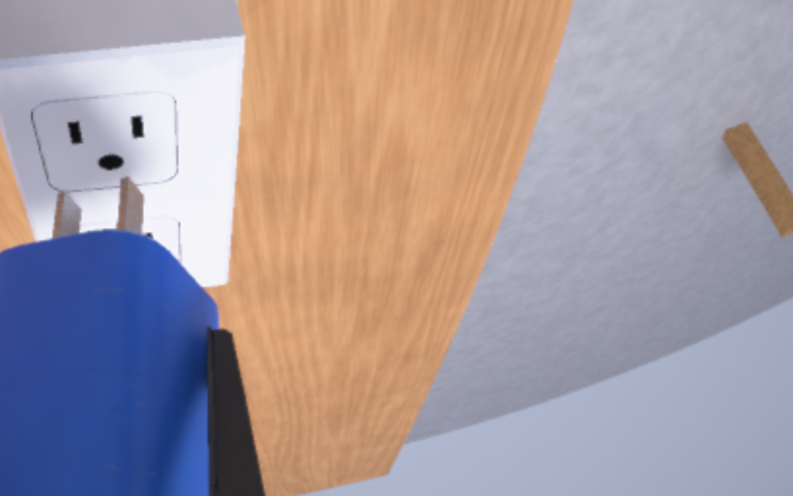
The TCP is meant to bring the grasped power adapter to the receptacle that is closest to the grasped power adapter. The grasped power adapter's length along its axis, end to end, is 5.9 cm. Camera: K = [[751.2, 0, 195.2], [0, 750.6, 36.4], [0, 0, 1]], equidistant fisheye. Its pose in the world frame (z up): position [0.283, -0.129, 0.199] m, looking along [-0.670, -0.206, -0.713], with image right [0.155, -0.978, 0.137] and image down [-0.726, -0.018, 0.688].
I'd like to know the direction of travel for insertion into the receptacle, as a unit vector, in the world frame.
[0.00, 0.00, -1.00]
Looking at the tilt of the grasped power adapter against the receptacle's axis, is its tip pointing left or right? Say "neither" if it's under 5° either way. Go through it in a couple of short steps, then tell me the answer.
Tip at (114, 207)
50 mm back along its center line: (95, 476)
If it were straight, that would be at (141, 476)
The difference has a component of 46.0 px left
At about 6.68 px/mm, that's 46.0 / 6.68 = 6.9 mm
Its rear end leans asin(6.9 / 50) = 8° that way, so its tip points right
Answer: right
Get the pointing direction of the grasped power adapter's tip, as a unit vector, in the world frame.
[0.01, -0.14, -0.99]
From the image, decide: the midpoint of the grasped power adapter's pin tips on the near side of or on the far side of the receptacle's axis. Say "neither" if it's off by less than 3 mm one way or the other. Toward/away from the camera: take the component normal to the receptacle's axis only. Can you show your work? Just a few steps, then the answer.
Tip at (114, 207), receptacle at (108, 145)
Gap along the axis ≈ 20.4 mm
Pushed straight in, it lands at (107, 122)
Its miss has a component of 22.7 px to the near side
Scale that way ≈ 3.08 px/mm
Offset = 22.7 / 3.08 = 7.4 mm
Answer: near side
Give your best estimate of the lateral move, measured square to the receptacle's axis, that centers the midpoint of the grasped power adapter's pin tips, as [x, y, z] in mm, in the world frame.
[-7.3, -0.8, 0.0]
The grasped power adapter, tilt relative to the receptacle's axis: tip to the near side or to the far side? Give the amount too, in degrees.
0°
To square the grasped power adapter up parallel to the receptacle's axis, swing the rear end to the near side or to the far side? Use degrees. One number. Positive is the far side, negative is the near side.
0
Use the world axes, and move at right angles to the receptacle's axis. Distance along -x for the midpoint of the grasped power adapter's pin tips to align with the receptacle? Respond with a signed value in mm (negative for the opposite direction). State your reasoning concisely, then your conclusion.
Move right ≈ -0.1 mm, along [0.12, -0.99, 0.00]
Move to the far side ≈ 7.4 mm, along [-0.99, -0.12, 0.00]
x: -0.1 × 0.12 + 7.4 × -0.99 = -7.3 mm
Answer: 7.3
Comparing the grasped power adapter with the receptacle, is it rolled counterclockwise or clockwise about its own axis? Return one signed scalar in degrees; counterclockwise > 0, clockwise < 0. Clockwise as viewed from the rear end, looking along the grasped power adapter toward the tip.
23
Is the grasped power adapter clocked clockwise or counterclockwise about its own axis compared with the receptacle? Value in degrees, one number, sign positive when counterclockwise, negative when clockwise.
23
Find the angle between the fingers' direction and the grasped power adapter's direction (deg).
25
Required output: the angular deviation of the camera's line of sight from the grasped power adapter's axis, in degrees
57
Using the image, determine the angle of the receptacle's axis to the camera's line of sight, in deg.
52
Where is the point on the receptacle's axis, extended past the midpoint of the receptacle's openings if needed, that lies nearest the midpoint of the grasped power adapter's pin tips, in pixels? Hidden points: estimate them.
(115, 228)
